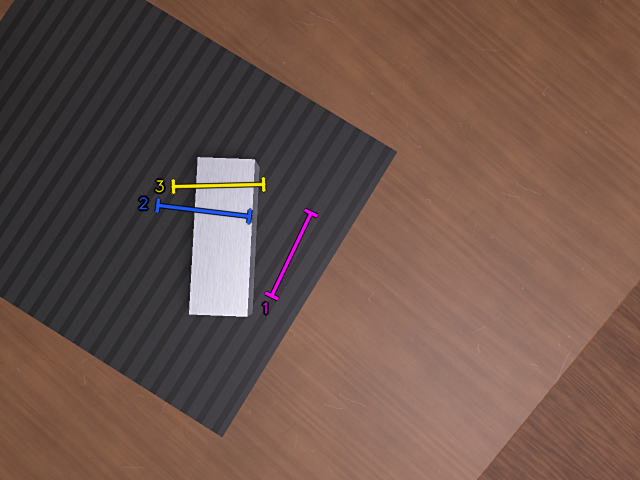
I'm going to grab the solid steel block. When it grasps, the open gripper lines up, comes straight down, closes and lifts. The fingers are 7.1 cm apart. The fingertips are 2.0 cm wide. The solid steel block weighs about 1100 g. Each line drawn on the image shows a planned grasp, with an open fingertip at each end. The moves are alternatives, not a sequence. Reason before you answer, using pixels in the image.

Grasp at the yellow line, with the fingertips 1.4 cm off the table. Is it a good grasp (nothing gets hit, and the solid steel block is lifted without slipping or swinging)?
Open fingertips: (173, 186) and (263, 184)
Way in: clear.
The fingers overlap it by 1.5 cm from their tips.
Width at the pads: 4.3 cm
Once gripped, the pads press on it head-on.
Weight: about 1100 g
Center of mass: (225, 237), 4.1 cm horizontally from the middle of where it's gripped
That's more twist than the pads can resist.
Answer: No

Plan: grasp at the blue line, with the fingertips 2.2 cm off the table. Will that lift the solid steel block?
Open fingertips: (157, 205) and (249, 216)
Way in: a finger hits the solid steel block at (248, 228).
Answer: No.
